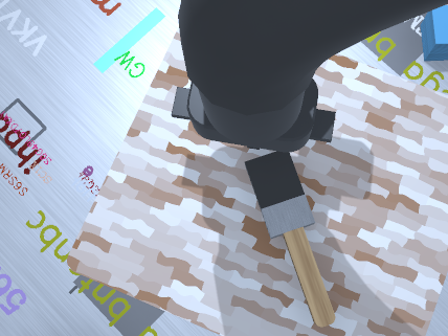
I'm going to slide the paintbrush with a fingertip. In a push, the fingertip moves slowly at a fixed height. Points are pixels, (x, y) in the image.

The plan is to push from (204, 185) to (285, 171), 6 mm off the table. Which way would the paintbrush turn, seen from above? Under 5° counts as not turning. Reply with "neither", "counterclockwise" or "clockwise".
clockwise

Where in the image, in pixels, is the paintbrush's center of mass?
(290, 225)
